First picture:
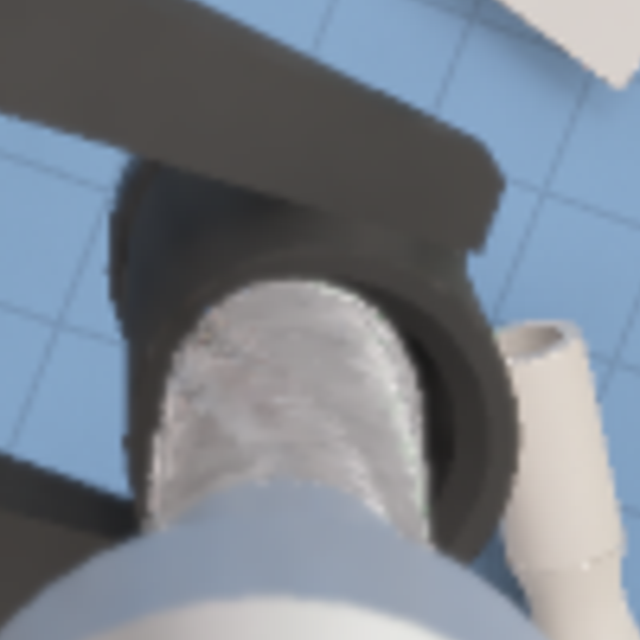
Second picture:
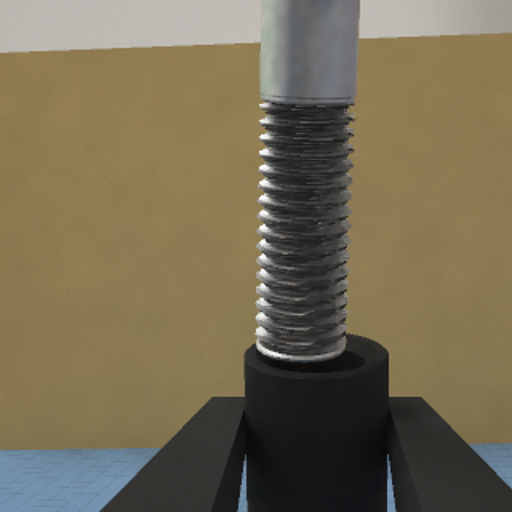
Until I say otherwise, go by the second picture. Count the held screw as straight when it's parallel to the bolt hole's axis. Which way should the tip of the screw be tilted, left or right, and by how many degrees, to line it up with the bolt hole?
Right, 2.0 degrees
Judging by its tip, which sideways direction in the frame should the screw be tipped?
Right
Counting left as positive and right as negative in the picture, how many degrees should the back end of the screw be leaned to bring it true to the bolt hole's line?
2.0°
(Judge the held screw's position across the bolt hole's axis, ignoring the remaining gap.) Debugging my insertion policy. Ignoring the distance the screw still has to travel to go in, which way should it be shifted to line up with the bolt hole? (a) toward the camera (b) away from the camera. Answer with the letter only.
b
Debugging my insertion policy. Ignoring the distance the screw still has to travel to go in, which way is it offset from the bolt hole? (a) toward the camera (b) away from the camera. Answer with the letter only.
a
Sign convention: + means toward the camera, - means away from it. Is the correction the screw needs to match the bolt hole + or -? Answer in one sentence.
The correction is -.
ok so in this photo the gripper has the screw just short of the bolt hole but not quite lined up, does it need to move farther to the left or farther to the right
farther to the right
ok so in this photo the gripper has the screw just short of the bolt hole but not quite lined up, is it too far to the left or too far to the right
too far to the left
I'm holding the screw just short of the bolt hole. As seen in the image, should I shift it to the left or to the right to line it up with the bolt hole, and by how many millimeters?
To the right, 2.7 mm
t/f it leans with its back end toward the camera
true
